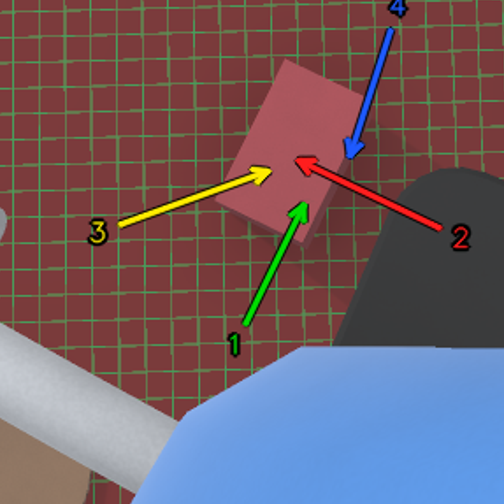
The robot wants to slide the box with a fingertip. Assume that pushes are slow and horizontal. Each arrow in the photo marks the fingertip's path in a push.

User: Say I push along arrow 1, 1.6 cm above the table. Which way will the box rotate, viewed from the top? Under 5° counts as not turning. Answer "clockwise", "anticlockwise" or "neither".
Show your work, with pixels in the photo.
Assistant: The push goes from (245, 323) to (303, 205).
In the photo, it goes mostly up.
The center of mass is at (296, 157).
The push's line passes right of the center of mass.
Pushing up, right of the center of mass, turns it counterclockwise.
Answer: anticlockwise
